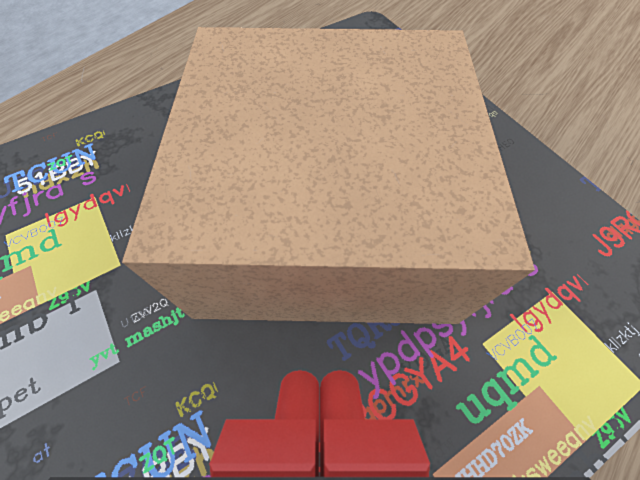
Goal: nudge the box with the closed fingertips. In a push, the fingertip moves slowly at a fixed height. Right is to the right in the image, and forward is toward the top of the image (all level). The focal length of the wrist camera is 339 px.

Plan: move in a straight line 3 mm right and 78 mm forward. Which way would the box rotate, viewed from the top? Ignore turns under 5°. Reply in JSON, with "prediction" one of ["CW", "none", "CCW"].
{"prediction": "none"}

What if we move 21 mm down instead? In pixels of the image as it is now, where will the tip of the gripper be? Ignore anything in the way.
(319, 395)

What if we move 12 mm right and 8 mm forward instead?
(351, 368)
